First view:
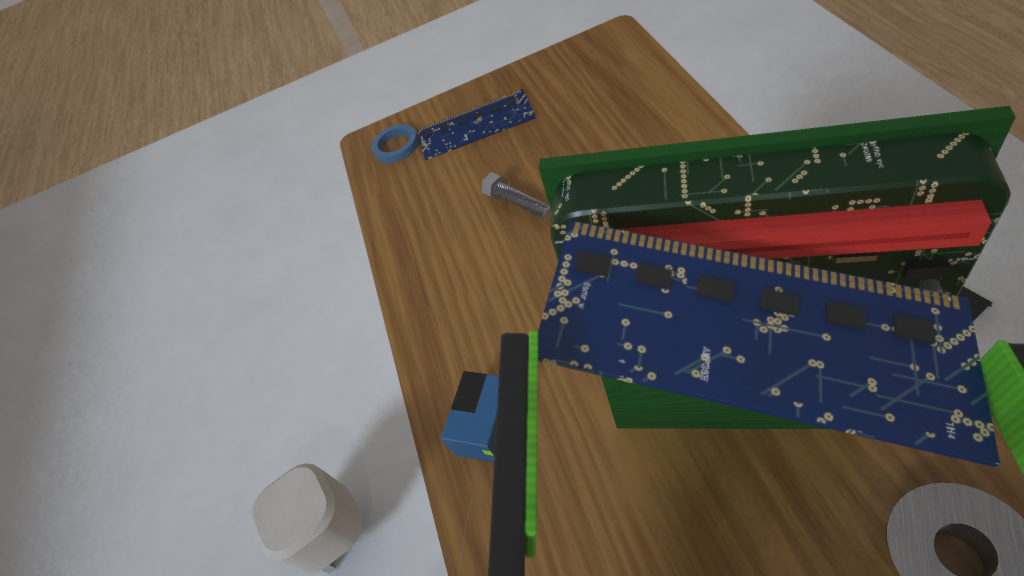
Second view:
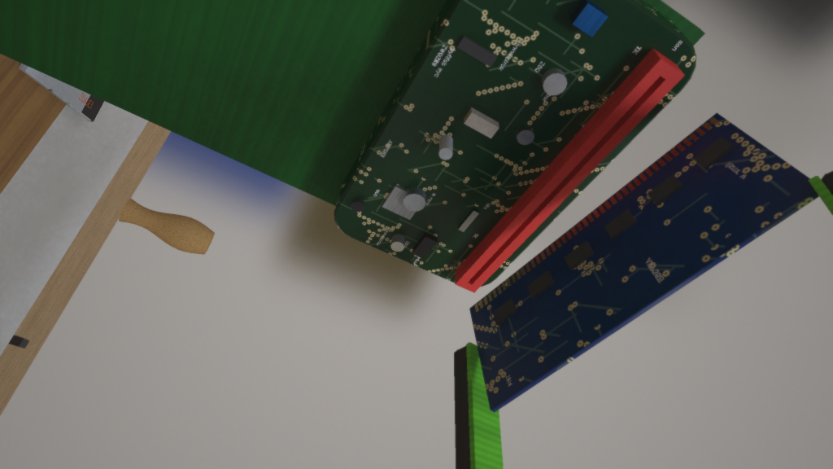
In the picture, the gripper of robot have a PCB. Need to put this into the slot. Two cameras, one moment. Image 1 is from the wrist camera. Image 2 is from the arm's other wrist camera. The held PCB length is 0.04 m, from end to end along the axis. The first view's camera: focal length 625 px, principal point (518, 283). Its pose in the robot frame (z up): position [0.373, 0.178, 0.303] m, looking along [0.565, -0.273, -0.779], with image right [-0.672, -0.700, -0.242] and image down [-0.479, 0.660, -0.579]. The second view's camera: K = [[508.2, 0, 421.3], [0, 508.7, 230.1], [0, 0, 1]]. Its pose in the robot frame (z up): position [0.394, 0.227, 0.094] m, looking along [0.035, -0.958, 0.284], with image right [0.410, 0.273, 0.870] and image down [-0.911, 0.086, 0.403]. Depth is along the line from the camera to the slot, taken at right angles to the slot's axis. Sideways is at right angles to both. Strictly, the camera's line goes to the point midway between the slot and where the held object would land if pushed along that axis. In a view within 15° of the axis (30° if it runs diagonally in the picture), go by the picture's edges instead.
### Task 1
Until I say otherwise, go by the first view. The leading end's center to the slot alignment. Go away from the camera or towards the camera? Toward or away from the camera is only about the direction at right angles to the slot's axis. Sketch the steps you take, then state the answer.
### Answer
The first view: leading end at (758, 258), slot at (762, 249)
The second view: leading end at (580, 222), slot at (549, 198)
Let g be the gap along the axis, d the offset away from the first view's camera, and s the offset to the right in the first view
s ≈ -1.1 mm
In the first view it looks 2.1 mm out along the axis: 0.79 g + 0.61 d = 2.1
In the second view it looks 9.1 mm out along the axis: 0.62 g - 0.51 d + 0.6 s = 9.1
Solving: g = 9.0 mm, d = -8.2 mm
Answer: Away
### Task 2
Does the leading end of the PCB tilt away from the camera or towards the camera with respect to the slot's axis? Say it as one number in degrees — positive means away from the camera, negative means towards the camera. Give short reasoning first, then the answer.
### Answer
Leading end at (758, 258)
30 mm back along its center line: (753, 367)
If it were straight, that would be at (775, 372)
The difference has a component of 5.1 px towards the camera
At about 2.26 px/mm, that's 5.1 / 2.26 = 2.3 mm
Its tail end leans asin(2.3 / 30) = 4° that way, so its leading end points away from the camera
Answer: +4
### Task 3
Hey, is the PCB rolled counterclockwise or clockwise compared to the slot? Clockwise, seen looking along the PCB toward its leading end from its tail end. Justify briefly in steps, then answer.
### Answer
Across its leading end, its midline runs from (579, 223) to (955, 297)
Matched to the slot, that would run from (580, 250) to (976, 268)
So it's rolled about 14° clockwise
Answer: Clockwise
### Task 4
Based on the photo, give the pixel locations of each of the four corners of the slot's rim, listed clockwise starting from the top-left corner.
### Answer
(590, 258), (961, 233), (958, 238), (591, 263)
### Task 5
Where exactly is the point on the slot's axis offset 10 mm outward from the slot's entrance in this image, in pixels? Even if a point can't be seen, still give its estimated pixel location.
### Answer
(767, 281)
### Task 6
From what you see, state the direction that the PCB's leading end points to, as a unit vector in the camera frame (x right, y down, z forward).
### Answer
[0.26, -0.78, 0.57]
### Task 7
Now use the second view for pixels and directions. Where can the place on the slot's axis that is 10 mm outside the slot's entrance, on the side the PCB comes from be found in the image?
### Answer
(554, 218)
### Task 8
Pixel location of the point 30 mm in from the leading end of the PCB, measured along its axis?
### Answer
(618, 289)
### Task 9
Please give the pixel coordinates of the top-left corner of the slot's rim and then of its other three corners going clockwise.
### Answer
(654, 82), (660, 85), (474, 281), (470, 279)
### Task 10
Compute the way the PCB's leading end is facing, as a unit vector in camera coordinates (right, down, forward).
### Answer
[-0.07, -0.57, 0.82]
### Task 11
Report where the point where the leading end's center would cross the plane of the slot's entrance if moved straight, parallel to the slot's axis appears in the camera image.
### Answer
(575, 204)
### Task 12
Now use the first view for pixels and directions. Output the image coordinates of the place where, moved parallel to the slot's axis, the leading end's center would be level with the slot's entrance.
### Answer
(754, 229)
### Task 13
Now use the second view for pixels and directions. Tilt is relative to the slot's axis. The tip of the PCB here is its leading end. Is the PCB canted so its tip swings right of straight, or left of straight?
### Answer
Left
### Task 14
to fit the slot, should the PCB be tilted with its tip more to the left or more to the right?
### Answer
right
